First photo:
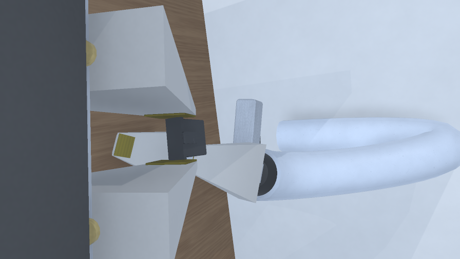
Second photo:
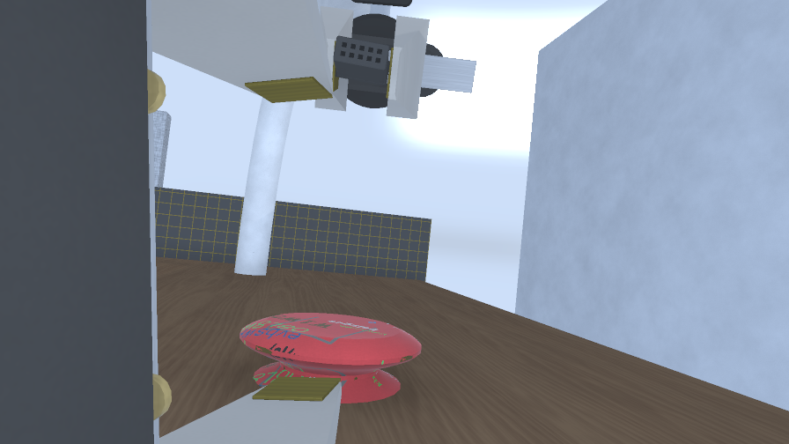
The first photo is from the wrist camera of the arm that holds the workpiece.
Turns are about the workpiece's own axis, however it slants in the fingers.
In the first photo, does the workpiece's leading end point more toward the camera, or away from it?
away
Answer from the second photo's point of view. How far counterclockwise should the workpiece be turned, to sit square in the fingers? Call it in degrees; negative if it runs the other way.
4
